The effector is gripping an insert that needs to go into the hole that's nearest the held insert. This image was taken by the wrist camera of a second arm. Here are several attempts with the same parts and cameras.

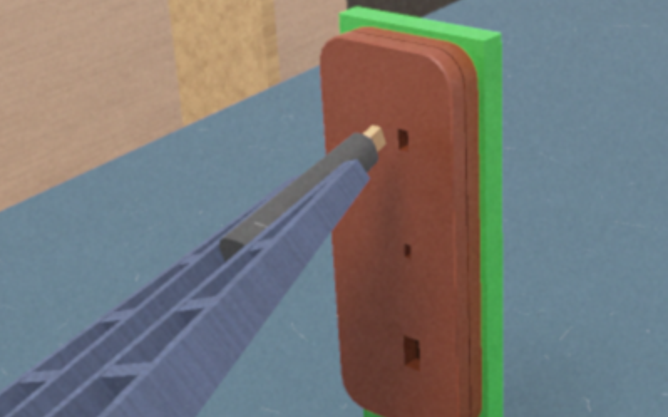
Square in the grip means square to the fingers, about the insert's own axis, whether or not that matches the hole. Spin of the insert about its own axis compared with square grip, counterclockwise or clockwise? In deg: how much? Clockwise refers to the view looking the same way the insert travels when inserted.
24 deg clockwise
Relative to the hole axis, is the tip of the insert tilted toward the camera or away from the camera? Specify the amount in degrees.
8 deg toward
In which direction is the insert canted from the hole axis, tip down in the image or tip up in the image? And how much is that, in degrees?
15 deg up
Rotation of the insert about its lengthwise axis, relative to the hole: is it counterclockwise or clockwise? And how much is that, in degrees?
1 deg counterclockwise
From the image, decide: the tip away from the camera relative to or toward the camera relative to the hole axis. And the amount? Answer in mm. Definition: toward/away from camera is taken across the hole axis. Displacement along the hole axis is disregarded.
2 mm toward
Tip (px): [379, 134]
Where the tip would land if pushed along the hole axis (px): [401, 124]
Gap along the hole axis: 8 mm

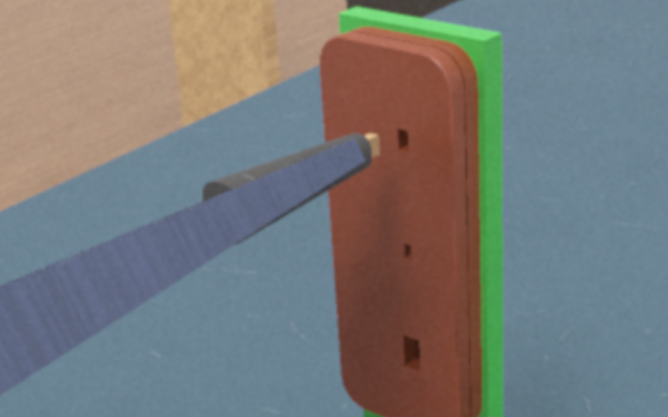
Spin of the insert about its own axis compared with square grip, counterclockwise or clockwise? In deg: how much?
27 deg clockwise
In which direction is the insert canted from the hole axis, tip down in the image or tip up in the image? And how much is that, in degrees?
0 deg
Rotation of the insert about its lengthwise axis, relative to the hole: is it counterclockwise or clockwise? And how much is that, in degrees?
0 deg
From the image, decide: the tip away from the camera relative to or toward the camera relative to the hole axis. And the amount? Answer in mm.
0 mm
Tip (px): [375, 143]
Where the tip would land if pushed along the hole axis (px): [398, 132]
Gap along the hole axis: 8 mm

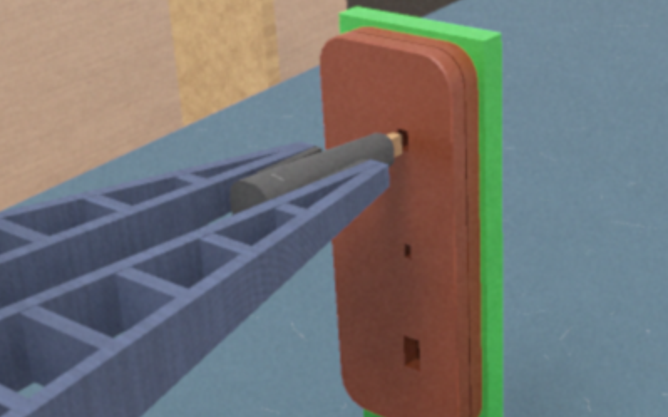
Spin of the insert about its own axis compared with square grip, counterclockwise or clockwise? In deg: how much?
0 deg
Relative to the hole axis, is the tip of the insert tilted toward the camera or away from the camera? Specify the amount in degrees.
0 deg
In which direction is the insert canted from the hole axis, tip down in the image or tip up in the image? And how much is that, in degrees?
0 deg
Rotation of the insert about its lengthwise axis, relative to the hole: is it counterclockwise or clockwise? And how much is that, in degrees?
0 deg
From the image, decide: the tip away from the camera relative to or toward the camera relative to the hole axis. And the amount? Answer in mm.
0 mm
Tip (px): [397, 143]
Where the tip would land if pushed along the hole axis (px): [403, 140]
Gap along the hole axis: 2 mm

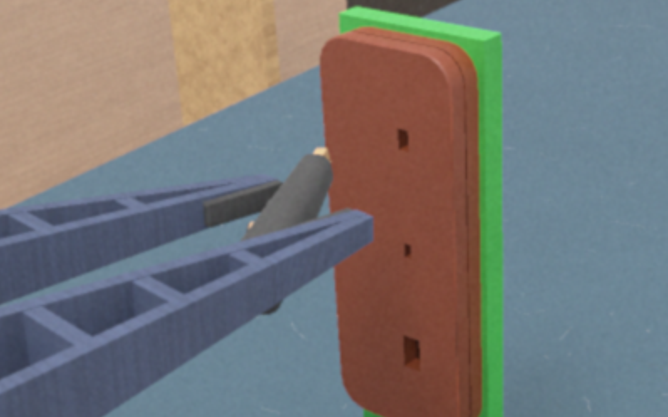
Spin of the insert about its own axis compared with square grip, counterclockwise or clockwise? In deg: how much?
1 deg clockwise
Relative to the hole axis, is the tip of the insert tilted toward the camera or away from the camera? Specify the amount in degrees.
17 deg away
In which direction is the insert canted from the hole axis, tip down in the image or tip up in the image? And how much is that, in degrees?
20 deg up
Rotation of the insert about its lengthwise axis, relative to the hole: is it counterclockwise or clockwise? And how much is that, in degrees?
3 deg counterclockwise
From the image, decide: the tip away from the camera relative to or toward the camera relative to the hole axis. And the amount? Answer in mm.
2 mm toward
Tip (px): [324, 156]
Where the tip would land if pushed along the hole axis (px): [400, 122]
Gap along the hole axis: 24 mm

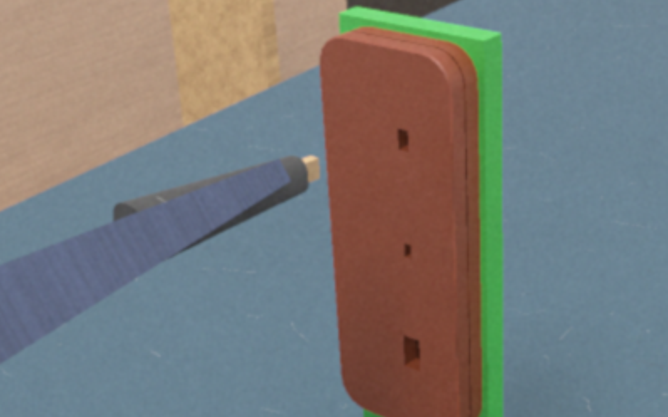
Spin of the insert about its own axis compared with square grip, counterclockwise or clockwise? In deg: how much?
32 deg clockwise
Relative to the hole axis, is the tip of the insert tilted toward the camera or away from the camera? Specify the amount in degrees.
4 deg toward
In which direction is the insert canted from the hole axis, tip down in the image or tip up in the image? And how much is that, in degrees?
3 deg down
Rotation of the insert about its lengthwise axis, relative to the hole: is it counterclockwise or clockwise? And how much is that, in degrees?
0 deg
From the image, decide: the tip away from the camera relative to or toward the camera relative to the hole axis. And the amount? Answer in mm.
2 mm toward
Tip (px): [315, 166]
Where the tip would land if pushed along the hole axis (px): [403, 126]
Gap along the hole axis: 28 mm

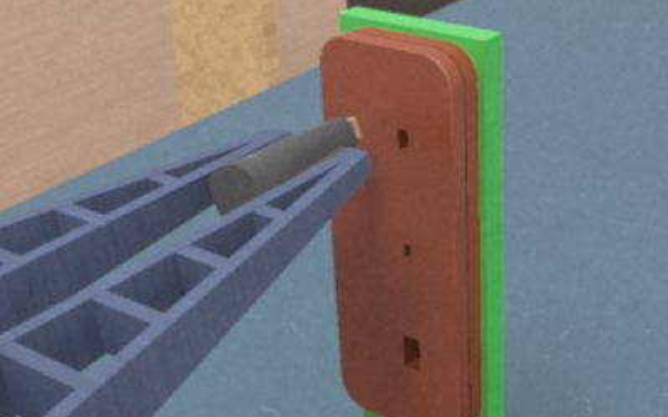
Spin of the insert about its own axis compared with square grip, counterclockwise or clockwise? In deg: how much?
17 deg counterclockwise
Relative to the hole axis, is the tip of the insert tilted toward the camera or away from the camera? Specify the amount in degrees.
10 deg away
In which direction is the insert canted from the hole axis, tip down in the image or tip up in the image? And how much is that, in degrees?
4 deg up
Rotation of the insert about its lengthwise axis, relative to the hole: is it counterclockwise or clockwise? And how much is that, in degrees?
17 deg counterclockwise
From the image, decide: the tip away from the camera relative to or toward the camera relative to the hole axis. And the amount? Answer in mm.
5 mm away
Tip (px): [354, 127]
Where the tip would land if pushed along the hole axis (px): [374, 118]
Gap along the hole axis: 7 mm

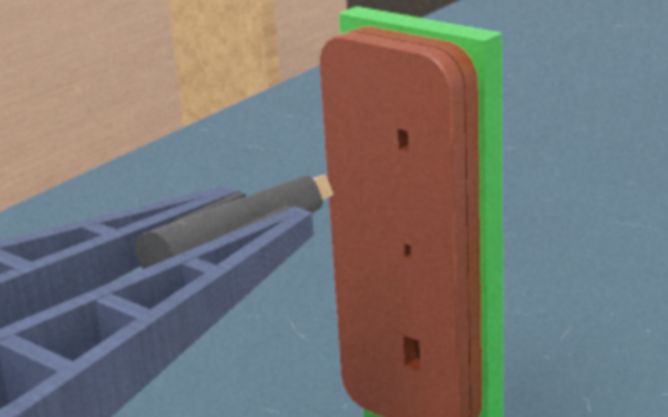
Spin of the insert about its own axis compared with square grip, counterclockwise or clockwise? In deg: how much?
24 deg counterclockwise
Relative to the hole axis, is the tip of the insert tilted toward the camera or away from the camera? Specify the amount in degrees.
0 deg
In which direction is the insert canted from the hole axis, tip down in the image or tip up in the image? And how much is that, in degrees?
0 deg
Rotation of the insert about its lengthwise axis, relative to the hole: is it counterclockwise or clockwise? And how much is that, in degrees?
24 deg counterclockwise
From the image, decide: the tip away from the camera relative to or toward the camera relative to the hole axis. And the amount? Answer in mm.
0 mm
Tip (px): [325, 185]
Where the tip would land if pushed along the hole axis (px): [406, 147]
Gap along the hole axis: 26 mm

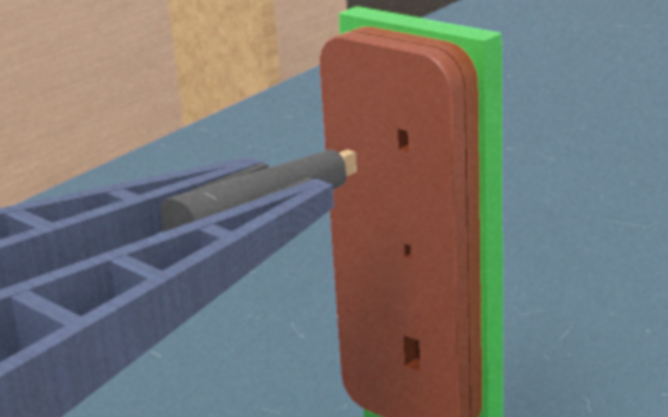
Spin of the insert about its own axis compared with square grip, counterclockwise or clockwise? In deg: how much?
0 deg
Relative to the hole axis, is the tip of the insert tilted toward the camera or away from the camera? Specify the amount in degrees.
3 deg toward
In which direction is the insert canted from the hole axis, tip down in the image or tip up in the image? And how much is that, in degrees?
2 deg down
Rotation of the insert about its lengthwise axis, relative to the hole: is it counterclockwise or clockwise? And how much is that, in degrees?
0 deg
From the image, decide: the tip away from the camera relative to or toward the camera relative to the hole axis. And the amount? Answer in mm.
3 mm toward
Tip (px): [352, 160]
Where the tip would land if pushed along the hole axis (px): [410, 133]
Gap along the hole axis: 19 mm
